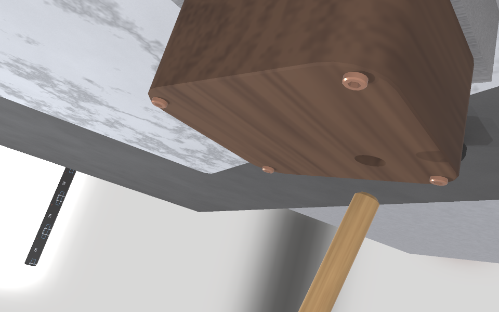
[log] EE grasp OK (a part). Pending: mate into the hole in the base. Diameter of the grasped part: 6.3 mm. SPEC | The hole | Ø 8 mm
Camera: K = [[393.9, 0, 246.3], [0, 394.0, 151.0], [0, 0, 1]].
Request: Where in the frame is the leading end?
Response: (368, 196)

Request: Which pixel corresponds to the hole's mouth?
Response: (370, 160)

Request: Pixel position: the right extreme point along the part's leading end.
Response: (377, 200)

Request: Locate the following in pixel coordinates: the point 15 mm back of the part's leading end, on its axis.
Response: (342, 252)

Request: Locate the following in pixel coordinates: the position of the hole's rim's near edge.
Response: (371, 155)

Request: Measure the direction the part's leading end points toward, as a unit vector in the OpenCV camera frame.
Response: [0.48, -0.84, 0.25]

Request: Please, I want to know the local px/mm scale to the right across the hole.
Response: 4.0

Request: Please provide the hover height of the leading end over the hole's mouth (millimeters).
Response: 10.5

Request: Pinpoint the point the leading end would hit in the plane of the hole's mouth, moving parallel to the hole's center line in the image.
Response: (376, 155)

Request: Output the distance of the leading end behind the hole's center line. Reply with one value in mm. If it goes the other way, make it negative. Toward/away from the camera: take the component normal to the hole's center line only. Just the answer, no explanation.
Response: -4.8

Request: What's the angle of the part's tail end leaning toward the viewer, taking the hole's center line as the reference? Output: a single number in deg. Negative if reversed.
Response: +3

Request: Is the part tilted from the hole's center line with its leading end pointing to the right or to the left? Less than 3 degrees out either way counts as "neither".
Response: right
